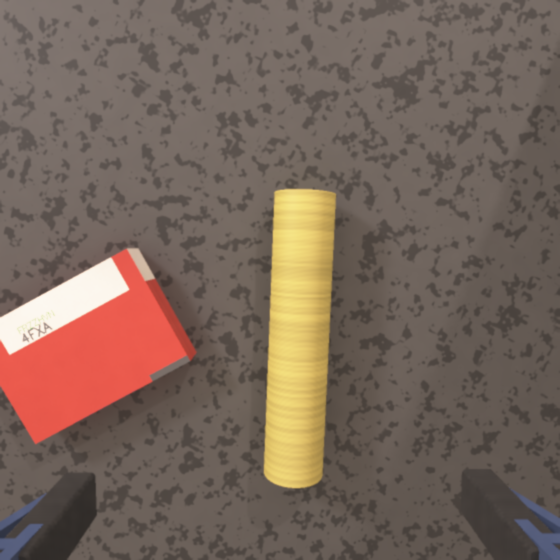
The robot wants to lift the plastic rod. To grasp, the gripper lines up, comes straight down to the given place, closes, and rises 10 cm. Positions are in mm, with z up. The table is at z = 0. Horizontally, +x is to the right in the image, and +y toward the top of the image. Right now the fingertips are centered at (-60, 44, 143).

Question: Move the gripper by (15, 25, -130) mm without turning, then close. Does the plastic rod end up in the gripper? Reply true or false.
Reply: true

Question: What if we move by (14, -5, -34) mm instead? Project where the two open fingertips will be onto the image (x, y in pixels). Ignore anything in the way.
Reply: (178, 455) and (460, 452)

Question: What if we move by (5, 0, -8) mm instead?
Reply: (124, 478) and (464, 475)

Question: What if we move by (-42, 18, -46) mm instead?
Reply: (31, 378) and (296, 376)

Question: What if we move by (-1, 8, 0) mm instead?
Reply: (91, 466) and (456, 463)
